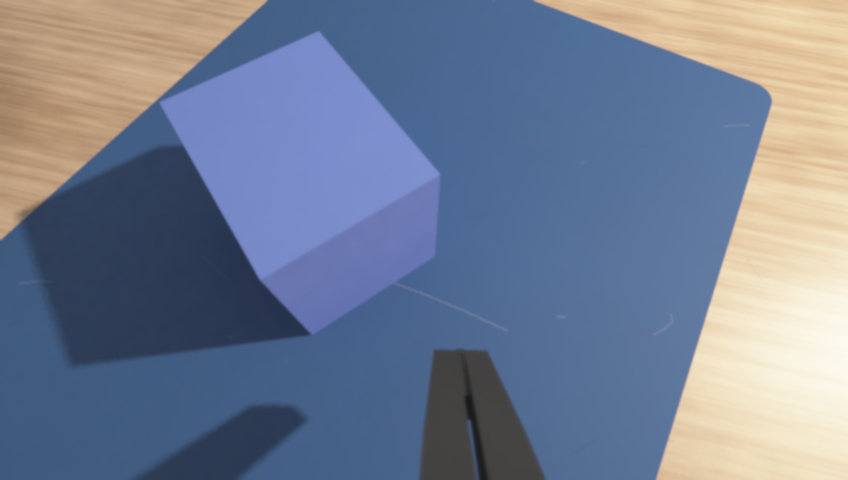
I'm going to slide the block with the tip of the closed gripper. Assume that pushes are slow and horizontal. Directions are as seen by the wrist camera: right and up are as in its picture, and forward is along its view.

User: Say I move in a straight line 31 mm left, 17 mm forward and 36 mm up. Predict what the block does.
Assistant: It slides along with almost no turn.

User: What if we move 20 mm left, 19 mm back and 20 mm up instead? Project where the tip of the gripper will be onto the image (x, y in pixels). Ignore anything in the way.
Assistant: [377, 294]

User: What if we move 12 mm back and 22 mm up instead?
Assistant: [463, 279]

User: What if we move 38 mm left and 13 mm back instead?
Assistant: [306, 373]

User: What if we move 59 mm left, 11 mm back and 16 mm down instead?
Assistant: [221, 437]
